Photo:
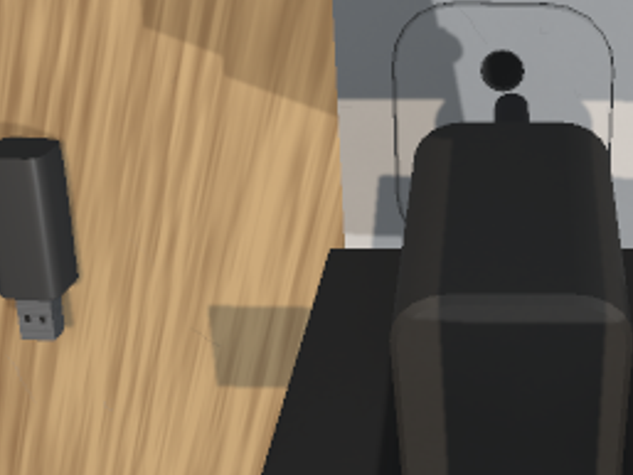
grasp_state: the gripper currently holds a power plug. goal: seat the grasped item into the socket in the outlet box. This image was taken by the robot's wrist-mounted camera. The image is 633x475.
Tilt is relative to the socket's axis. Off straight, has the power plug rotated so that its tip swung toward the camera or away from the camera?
Toward the camera

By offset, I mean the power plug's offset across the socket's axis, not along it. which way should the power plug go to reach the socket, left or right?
left

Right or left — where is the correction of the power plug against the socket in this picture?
Left

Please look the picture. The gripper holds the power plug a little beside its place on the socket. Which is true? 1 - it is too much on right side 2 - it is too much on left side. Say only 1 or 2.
1

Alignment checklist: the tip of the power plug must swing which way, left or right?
right

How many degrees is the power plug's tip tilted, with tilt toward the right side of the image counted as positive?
-5°

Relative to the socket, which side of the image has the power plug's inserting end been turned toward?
Left
